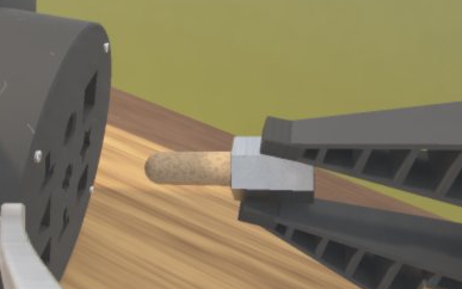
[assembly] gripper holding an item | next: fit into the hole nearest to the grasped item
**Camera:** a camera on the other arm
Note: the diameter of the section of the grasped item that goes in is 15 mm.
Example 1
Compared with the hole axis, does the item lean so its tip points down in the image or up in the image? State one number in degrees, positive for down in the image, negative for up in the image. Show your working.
Tip at [145, 168]
50 mm back along its center line: [262, 169]
If it were straight, that would be at [258, 195]
The difference has a component of 25.9 px up in the image
At about 2.33 px/mm, that's 25.9 / 2.33 = 11.1 mm
Its rear end leans asin(11.1 / 50) = 13° that way, so its tip points down in the image
So: 13

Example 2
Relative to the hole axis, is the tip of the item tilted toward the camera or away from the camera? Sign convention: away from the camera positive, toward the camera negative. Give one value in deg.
10

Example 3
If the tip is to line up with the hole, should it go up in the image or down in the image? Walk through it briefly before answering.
Tip at [145, 168], hole at [70, 130]
Gap along the axis ≈ 38.6 mm
Pushed straight in, it lands at [66, 149]
Its miss has a component of 18.9 px down in the image
Scale that way ≈ 2.07 px/mm
Offset = 18.9 / 2.07 = 9.1 mm
So: Up
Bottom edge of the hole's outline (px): [66, 147]
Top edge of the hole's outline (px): [74, 114]
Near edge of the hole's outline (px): [66, 129]
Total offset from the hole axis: 9.1 mm
